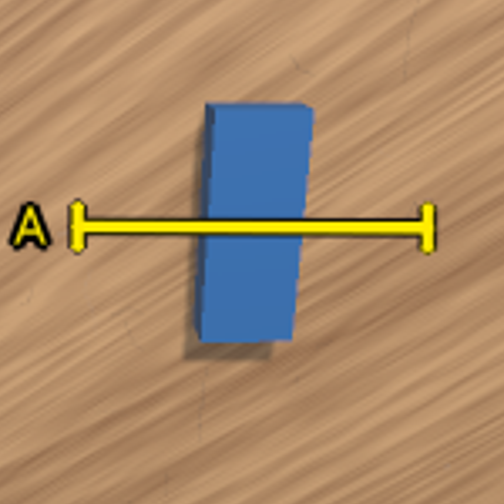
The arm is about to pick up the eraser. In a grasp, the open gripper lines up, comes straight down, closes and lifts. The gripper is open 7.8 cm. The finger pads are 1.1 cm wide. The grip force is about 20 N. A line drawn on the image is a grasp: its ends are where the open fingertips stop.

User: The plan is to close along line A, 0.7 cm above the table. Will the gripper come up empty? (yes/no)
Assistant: no
